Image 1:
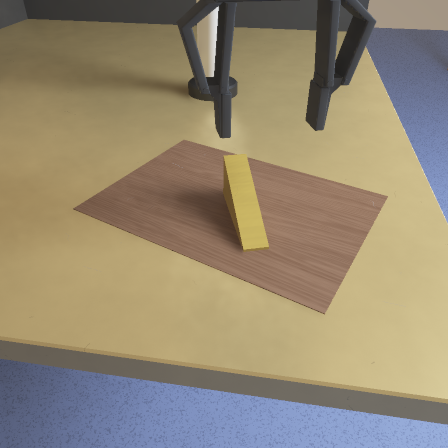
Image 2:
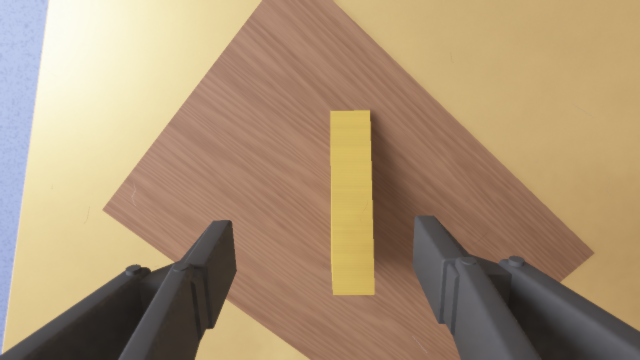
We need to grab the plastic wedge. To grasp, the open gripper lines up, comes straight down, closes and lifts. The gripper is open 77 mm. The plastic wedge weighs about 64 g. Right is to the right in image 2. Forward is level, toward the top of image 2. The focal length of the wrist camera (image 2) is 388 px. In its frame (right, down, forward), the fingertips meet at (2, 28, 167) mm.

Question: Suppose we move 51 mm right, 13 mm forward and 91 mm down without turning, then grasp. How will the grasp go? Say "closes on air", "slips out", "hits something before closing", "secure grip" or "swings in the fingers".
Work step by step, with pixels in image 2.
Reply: Open fingertips: (341, 165) and (460, 162)
Their height above the table: 12 mm
Way in: a finger hits the plastic wedge at (331, 188).
Answer: hits something before closing
